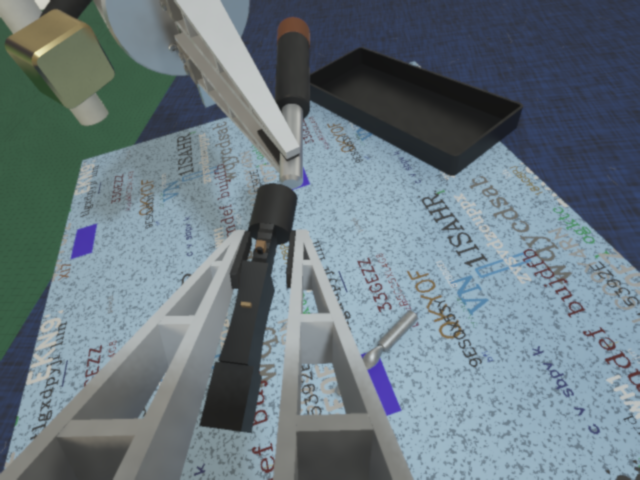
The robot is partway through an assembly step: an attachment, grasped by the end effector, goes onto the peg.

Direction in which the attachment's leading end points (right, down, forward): [0.12, -0.87, 0.48]

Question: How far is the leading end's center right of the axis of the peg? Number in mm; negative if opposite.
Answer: -5

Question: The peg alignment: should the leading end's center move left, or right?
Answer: Right

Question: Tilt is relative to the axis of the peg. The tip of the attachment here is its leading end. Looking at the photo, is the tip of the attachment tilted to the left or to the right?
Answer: To the right.

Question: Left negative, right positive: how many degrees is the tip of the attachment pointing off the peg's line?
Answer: 8°
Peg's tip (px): [290, 184]

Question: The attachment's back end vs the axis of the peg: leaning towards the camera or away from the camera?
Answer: Towards

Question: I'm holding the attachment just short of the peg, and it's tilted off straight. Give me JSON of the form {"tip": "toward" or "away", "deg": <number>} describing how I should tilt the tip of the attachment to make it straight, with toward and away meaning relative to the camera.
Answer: {"tip": "toward", "deg": 2}
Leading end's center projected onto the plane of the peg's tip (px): [278, 182]
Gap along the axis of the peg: 6 mm
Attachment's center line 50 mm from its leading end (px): [251, 319]

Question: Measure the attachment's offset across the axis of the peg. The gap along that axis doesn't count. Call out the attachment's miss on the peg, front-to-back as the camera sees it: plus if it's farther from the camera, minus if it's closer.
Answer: -1 mm

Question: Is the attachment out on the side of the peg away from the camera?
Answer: No
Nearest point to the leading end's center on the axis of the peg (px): [290, 197]
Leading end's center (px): [277, 195]

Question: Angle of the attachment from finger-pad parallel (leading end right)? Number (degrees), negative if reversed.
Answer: 8
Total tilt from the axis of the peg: 8°
